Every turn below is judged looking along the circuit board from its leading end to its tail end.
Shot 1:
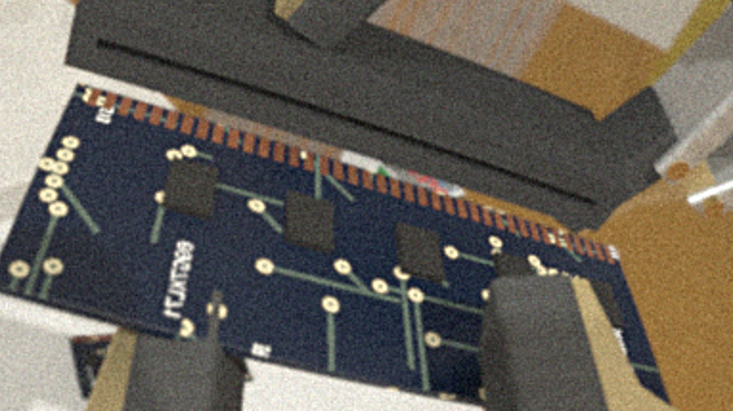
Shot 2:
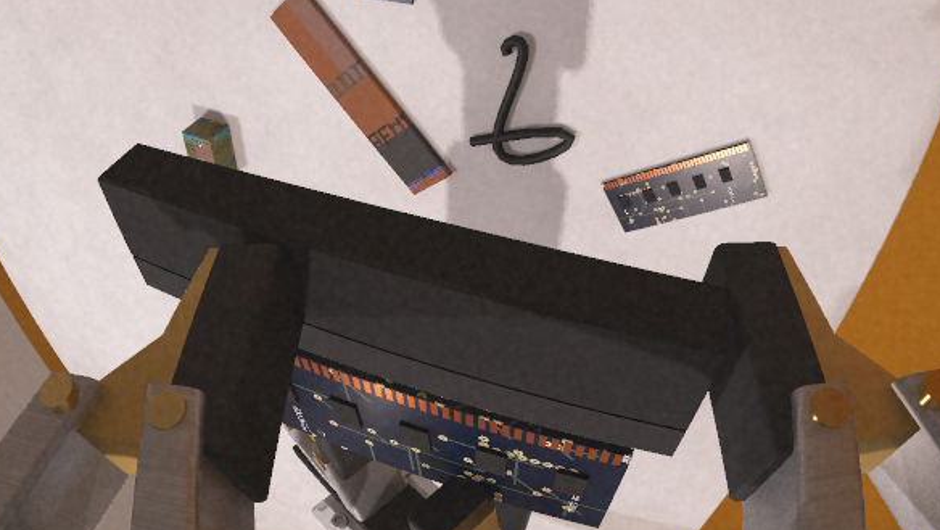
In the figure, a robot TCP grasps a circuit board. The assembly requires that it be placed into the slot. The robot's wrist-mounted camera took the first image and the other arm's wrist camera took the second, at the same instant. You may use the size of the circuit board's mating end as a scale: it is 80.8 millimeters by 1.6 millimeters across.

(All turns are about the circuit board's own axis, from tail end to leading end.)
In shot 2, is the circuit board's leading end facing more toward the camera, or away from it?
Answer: toward
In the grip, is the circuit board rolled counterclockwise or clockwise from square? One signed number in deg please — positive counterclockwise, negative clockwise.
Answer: 25.0
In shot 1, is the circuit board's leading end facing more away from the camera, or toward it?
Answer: away
